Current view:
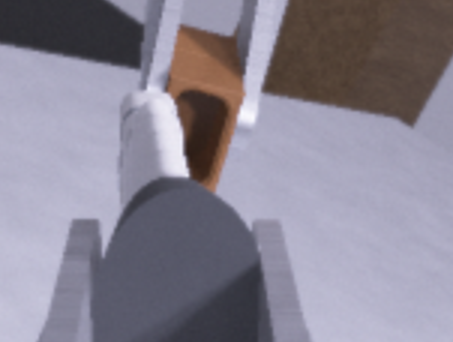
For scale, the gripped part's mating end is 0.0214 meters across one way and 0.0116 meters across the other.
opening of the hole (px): [191, 140]
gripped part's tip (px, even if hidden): [144, 133]
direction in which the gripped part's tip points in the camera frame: [-0.10, -0.35, 0.93]
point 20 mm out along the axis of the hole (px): [192, 177]
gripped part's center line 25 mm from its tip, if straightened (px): [140, 181]
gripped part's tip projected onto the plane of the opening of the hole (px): [145, 121]

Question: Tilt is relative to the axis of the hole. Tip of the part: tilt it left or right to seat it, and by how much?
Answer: Right by 5°

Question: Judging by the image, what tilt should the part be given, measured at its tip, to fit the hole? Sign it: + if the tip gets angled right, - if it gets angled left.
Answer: 5°

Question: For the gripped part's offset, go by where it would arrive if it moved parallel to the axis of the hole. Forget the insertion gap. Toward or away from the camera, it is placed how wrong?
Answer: Too much toward the camera

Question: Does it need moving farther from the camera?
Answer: Yes.

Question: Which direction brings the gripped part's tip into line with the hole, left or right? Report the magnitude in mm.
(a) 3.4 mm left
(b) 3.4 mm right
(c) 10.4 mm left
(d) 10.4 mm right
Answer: d

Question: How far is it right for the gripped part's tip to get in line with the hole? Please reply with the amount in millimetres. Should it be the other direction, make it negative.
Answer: 10.4

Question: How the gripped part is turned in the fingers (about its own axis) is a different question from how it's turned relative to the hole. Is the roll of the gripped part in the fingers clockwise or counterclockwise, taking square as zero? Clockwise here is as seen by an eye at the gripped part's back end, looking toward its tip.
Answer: clockwise

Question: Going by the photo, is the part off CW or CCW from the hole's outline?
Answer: It's off 11° CCW.
